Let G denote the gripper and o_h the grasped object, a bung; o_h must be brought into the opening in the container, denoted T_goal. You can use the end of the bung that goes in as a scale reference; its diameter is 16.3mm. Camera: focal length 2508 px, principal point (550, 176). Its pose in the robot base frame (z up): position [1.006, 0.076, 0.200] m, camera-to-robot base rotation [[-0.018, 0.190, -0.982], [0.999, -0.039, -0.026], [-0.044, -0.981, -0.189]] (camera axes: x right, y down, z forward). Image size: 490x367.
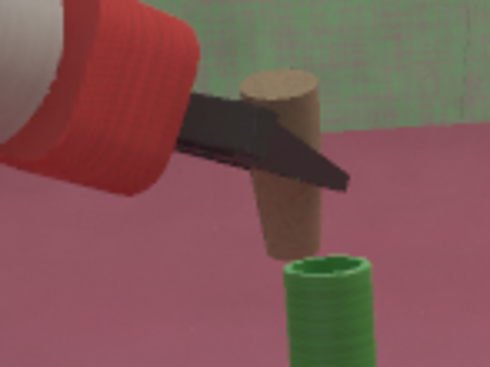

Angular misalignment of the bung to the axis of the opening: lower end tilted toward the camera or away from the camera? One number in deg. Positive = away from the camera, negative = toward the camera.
14
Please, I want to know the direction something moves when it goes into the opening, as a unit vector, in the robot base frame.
[0.00, 0.00, -1.00]
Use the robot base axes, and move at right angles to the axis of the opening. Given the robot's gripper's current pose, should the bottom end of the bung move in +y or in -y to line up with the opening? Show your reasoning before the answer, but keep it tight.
Move right ≈ 7.4 mm, along [-0.12, 0.99, 0.00]
Move away from the camera ≈ 8.8 mm, along [-0.99, -0.12, 0.00]
y: 7.4 × 0.99 + 8.8 × -0.12 = 6.3 mm
Answer: +y
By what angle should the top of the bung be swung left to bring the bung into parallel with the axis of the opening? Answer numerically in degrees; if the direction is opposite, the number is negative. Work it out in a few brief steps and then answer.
Lower end at (293, 249)
30 mm back along its center line: (282, 127)
If it were straight, that would be at (285, 118)
The difference has a component of 2.8 px left
At about 4.51 px/mm, that's 2.8 / 4.51 = 0.6 mm
Its top leans asin(0.6 / 30) = 1° that way, so its lower end points right
Answer: -1
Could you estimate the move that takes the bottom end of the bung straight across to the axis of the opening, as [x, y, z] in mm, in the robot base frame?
[-9.6, 6.2, 0.0]
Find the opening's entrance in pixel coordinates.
(327, 265)
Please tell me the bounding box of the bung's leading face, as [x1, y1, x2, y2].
[266, 237, 320, 261]
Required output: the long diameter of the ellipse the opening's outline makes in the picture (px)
72 px
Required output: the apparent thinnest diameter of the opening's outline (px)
16 px
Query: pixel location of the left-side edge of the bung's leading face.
(266, 251)
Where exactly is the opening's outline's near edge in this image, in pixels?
(327, 273)
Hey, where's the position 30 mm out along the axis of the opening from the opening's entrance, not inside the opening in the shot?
(319, 137)
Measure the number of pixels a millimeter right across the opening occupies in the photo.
4.4
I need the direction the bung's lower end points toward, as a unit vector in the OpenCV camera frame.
[0.04, 0.91, 0.42]
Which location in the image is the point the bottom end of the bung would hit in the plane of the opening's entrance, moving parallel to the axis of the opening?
(295, 275)
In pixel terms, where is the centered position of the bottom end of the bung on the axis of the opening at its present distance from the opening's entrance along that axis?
(325, 239)
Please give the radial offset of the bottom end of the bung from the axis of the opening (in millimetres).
11.5 mm
